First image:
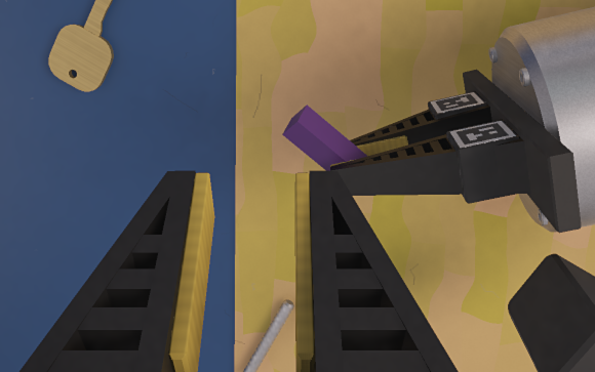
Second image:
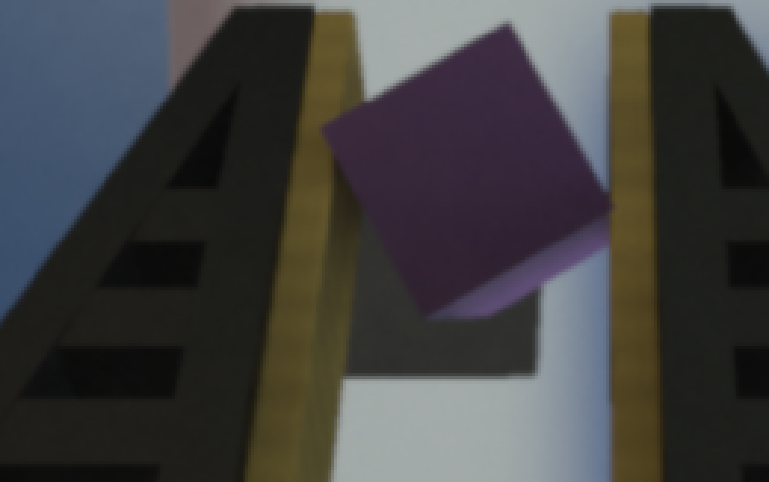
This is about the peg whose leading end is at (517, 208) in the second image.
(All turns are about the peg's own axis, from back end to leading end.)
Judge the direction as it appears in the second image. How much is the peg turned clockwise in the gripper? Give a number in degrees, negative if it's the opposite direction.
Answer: -30
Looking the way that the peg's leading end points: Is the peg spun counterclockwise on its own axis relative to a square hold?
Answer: yes
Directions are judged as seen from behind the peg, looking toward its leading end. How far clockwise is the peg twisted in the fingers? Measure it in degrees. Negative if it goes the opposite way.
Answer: -30
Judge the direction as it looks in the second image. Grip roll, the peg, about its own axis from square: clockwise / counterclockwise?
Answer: counterclockwise
